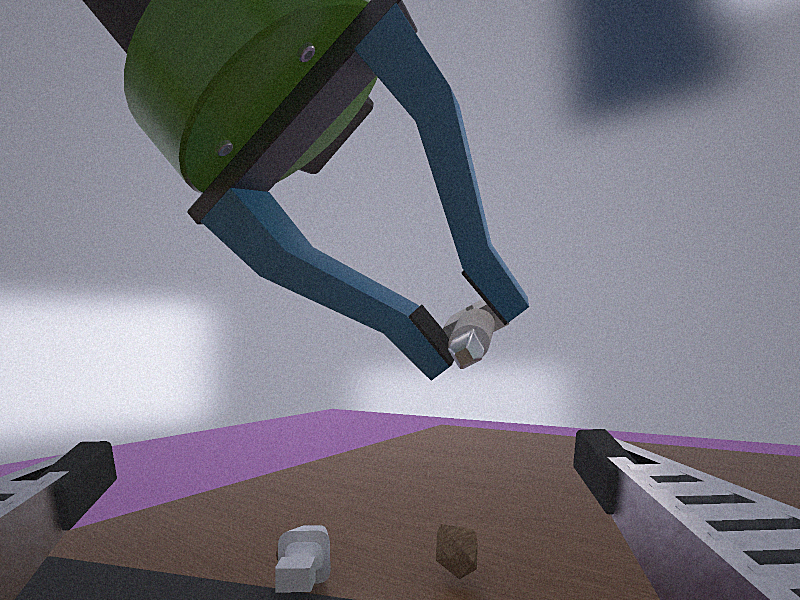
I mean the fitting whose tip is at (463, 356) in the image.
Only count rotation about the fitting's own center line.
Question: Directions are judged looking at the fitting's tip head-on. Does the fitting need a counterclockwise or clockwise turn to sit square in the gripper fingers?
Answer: Counterclockwise

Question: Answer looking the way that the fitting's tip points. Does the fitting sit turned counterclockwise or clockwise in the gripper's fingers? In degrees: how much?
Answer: 9.8 deg counterclockwise
